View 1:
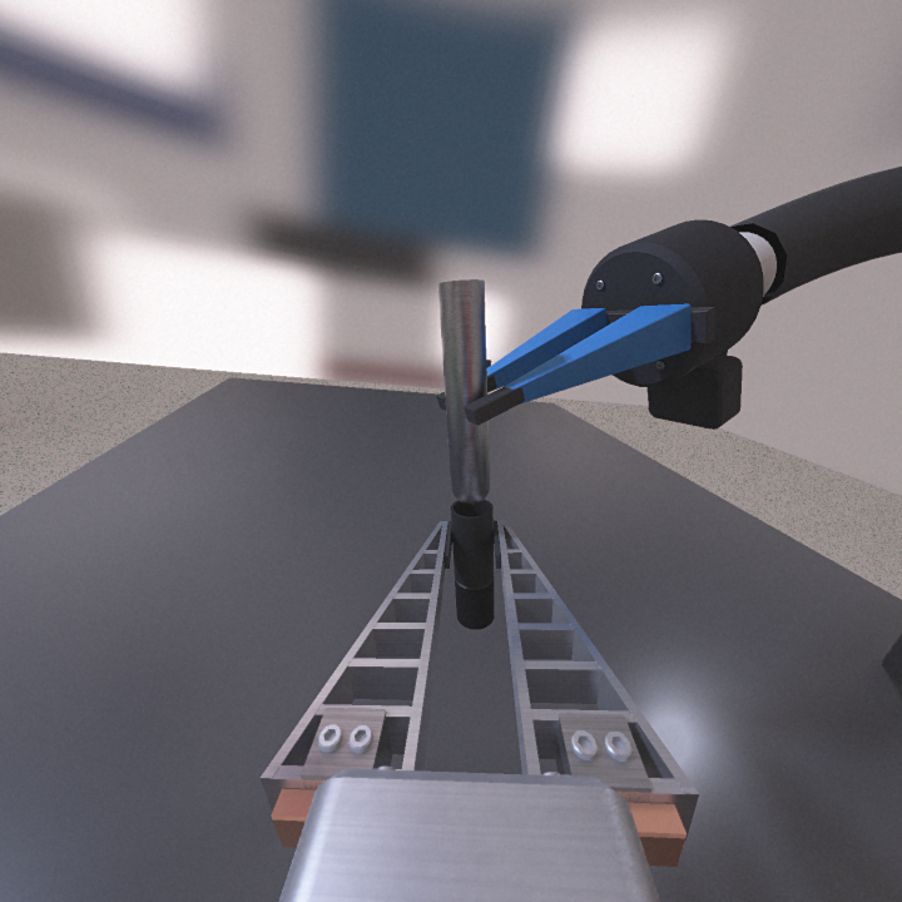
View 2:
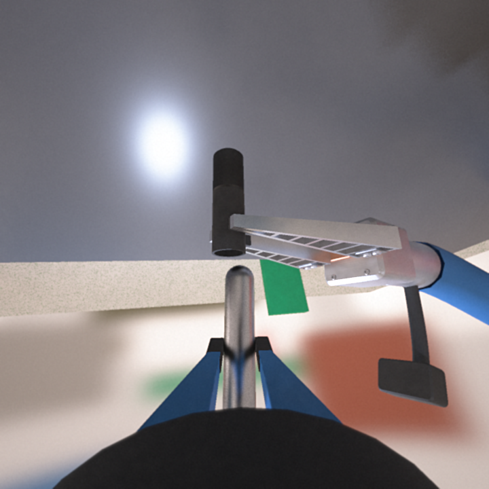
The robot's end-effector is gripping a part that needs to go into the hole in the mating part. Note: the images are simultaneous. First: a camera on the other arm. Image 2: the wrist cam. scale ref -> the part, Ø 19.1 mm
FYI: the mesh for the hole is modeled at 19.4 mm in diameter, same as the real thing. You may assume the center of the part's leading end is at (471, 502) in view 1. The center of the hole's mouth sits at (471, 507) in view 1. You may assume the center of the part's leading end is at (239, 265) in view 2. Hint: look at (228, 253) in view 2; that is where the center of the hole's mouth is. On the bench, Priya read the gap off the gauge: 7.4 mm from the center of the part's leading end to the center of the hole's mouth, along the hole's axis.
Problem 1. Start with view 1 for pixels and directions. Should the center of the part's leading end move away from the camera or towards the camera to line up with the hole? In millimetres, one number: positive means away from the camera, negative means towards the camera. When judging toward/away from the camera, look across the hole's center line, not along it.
8.1
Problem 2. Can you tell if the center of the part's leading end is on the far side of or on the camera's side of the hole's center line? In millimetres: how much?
camera's side, 8.1 mm
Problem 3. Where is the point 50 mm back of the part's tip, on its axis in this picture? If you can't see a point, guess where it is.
(466, 403)
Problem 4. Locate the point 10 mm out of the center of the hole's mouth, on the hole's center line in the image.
(471, 490)
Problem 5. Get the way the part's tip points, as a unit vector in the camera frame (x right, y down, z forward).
[0.06, 0.94, 0.33]
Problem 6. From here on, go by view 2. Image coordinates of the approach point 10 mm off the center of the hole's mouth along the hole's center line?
(228, 268)
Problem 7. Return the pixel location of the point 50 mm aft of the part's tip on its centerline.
(239, 347)
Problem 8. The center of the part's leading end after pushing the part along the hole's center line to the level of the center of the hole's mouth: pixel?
(239, 254)
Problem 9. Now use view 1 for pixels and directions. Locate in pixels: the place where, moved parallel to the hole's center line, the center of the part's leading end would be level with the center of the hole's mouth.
(471, 515)
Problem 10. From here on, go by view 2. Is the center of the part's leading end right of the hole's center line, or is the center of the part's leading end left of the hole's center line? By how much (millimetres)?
right, 7.1 mm
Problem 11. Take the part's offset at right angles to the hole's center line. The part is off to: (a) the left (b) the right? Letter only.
b
